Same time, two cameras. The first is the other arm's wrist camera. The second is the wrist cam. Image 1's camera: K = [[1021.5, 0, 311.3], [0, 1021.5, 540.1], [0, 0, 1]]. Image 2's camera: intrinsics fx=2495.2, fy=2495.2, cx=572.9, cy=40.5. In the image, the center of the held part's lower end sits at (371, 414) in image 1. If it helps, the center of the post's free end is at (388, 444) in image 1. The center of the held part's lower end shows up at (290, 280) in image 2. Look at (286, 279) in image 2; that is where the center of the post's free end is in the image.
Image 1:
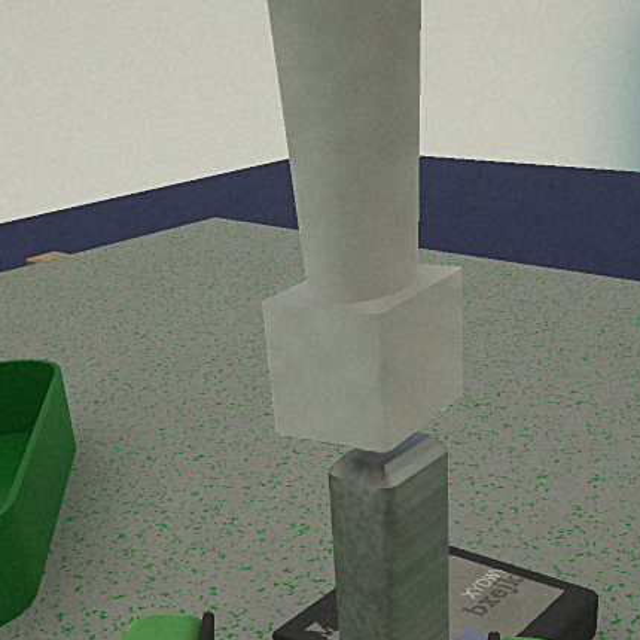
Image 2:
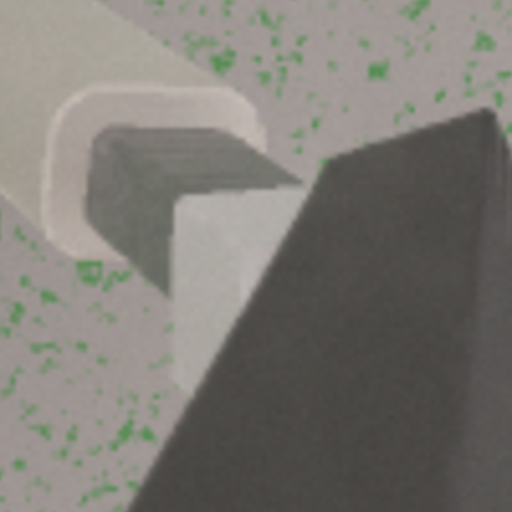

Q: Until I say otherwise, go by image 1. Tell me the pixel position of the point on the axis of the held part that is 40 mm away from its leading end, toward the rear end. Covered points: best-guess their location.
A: (349, 48)
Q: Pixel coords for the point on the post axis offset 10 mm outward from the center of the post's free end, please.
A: (385, 367)
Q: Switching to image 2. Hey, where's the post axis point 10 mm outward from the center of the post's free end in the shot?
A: (332, 315)
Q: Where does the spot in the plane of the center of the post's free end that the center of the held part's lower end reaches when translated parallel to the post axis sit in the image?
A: (271, 265)
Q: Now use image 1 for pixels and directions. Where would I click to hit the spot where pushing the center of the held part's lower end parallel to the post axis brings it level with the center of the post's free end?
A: (373, 447)
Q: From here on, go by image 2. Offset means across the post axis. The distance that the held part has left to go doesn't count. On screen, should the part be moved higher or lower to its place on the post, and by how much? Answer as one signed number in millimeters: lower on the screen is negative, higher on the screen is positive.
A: -1.4 mm
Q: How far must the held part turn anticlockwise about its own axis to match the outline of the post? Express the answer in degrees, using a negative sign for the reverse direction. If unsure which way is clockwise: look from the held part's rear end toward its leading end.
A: -6
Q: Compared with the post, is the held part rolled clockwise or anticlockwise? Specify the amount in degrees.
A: Anticlockwise, 6°
